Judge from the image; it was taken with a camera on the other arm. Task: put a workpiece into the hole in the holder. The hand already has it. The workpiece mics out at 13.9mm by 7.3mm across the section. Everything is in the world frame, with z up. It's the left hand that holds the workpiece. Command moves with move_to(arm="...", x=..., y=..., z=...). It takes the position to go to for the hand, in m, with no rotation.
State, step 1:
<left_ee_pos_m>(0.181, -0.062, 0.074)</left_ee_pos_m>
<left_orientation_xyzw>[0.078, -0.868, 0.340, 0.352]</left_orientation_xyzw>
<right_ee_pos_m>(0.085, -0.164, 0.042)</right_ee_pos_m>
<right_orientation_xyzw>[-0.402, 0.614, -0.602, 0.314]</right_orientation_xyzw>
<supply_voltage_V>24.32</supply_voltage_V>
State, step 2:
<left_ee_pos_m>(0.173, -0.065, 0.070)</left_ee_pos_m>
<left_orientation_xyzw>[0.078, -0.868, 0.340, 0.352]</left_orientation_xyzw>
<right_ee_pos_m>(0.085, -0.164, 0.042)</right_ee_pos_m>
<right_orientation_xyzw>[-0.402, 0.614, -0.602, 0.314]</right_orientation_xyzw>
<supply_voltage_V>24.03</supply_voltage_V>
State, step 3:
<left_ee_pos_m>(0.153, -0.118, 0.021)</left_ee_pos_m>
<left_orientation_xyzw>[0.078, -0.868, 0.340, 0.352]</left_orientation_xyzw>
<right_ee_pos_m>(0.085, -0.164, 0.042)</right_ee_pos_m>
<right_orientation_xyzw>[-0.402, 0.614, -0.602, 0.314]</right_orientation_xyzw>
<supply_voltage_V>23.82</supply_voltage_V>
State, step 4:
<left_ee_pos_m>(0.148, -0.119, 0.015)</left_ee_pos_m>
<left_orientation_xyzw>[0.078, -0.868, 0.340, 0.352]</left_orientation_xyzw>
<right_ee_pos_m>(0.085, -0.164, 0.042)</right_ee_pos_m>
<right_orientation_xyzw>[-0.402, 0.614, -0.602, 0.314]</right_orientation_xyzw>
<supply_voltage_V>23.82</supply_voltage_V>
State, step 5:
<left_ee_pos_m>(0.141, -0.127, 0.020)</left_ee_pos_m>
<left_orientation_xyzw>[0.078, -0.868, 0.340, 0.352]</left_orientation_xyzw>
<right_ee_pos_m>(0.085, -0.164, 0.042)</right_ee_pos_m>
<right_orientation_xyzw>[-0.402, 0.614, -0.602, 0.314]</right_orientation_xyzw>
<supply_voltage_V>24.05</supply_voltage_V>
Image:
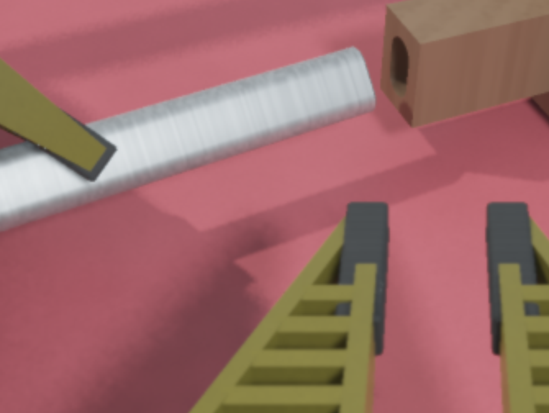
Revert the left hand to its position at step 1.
move_to(arm="left", x=0.181, y=-0.062, z=0.074)
